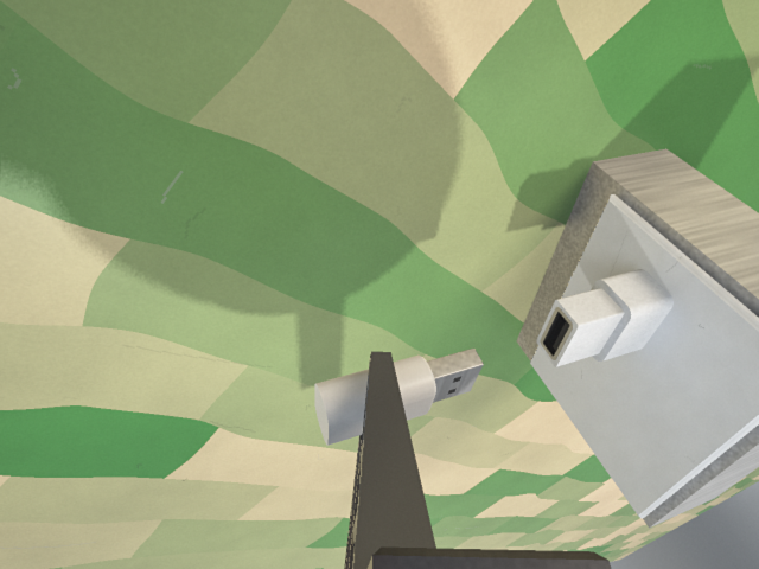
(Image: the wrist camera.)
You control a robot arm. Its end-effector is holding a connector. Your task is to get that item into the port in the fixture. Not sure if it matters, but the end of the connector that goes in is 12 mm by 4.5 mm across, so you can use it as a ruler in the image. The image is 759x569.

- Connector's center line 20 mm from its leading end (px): (389, 394)
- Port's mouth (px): (555, 334)

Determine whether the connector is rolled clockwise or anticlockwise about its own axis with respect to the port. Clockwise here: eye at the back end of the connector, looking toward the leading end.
Clockwise

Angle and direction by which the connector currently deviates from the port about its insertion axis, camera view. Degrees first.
5° clockwise
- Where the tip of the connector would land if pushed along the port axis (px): (561, 343)
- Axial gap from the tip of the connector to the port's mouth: 24 mm
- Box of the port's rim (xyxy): [542, 310, 570, 357]

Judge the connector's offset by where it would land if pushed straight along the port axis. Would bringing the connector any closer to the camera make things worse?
Yes

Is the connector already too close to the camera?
Yes
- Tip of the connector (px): (472, 370)
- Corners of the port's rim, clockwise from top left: (558, 310), (570, 325), (553, 357), (542, 342)
